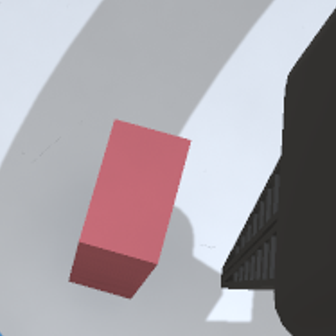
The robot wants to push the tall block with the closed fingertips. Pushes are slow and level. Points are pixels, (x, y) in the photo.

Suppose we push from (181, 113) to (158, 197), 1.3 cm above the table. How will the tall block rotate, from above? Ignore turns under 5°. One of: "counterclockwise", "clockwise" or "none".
clockwise
